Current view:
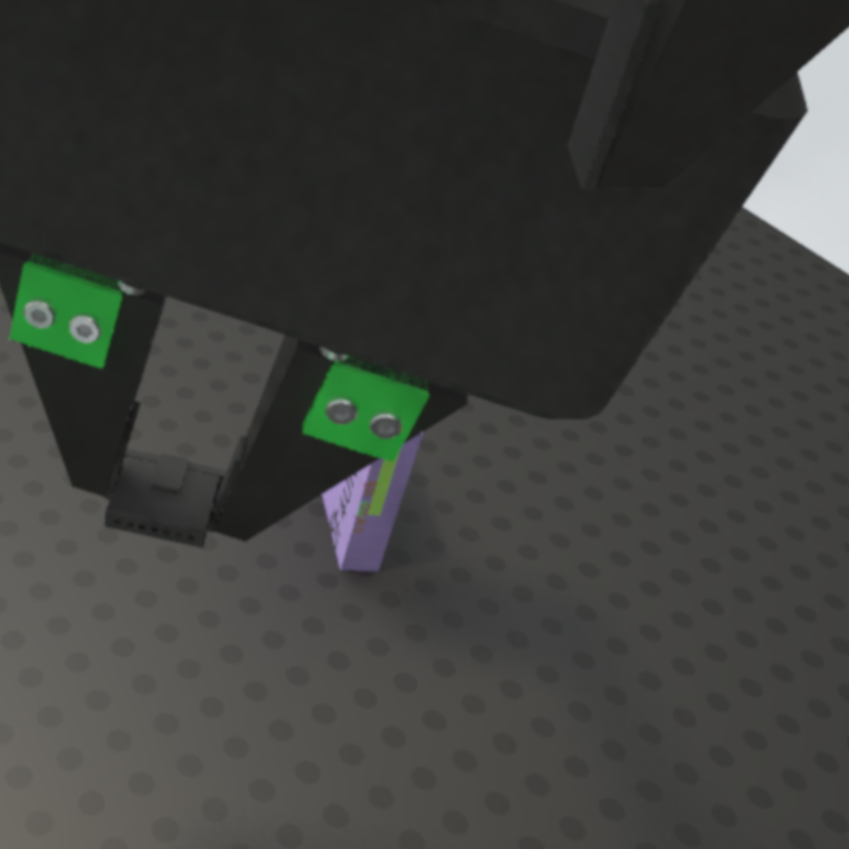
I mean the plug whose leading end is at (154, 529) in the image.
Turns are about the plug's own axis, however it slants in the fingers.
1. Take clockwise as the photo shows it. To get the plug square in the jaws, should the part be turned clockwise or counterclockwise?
clockwise

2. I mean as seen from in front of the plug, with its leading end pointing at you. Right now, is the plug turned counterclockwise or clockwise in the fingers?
counterclockwise

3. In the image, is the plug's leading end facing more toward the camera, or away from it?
toward

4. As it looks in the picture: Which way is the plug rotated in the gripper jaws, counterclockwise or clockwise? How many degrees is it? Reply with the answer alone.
counterclockwise, 9°
